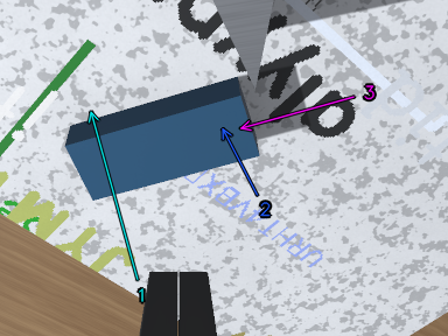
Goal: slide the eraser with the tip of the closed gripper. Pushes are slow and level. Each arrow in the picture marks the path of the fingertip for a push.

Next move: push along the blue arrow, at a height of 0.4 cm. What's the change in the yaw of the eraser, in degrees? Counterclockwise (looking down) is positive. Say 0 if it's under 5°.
26
